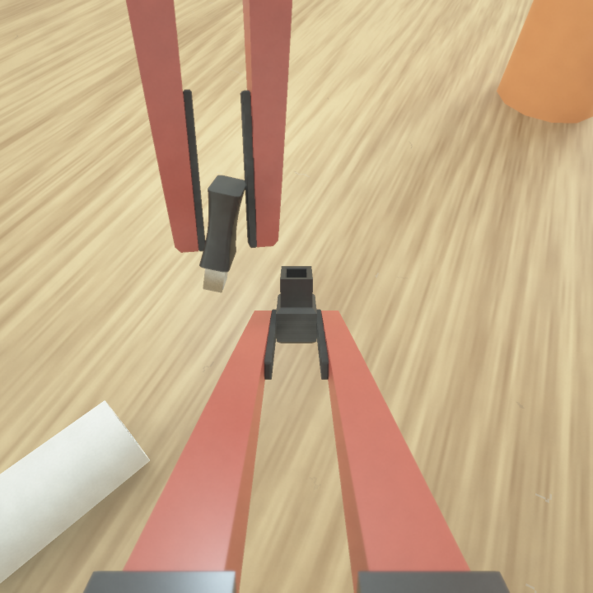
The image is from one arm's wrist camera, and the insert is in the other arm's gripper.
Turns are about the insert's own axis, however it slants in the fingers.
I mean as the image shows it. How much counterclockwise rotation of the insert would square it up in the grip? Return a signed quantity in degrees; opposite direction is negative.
15

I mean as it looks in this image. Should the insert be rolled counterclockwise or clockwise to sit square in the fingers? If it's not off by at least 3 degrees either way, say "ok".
counterclockwise
